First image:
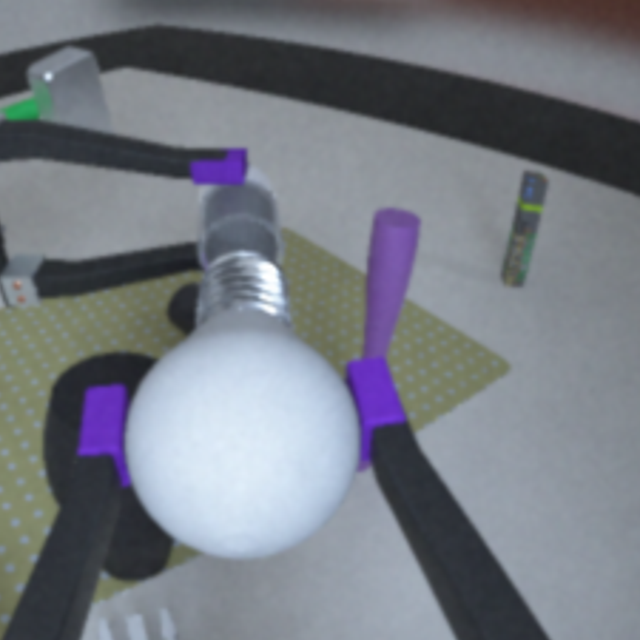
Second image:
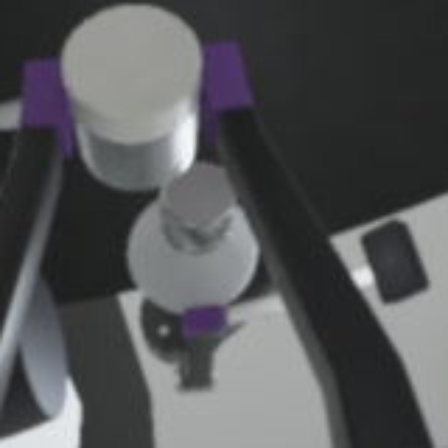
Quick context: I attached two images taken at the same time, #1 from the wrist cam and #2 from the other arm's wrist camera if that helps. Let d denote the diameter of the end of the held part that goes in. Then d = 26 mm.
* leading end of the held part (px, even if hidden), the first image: (244, 284)
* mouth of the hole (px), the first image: (241, 251)
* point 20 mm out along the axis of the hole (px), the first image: (243, 285)
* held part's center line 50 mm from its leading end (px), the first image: (243, 416)
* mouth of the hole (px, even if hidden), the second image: (138, 139)
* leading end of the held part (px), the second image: (198, 192)
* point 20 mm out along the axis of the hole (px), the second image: (140, 169)
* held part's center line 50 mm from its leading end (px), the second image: (193, 245)
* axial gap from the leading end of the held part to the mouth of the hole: 44 mm
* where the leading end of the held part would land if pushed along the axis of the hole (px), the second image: (205, 131)
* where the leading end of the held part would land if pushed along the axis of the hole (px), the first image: (238, 207)

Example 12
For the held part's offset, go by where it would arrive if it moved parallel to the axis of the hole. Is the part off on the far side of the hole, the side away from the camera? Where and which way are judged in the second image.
Yes

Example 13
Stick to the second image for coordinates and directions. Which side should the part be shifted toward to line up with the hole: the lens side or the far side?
the lens side

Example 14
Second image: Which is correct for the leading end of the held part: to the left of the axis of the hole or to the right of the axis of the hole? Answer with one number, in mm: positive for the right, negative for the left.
18

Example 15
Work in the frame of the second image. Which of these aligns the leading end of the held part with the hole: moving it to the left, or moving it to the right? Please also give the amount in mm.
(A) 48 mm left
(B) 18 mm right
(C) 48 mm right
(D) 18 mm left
D

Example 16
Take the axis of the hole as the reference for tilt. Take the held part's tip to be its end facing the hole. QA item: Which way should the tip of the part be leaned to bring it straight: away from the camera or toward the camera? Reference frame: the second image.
The tip should be leaned 2.9° toward the camera.

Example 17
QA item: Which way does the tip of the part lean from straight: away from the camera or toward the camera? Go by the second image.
The tip leans 2.9° away from the camera.

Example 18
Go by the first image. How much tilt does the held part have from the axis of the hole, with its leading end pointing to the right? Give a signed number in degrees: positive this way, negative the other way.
2.8
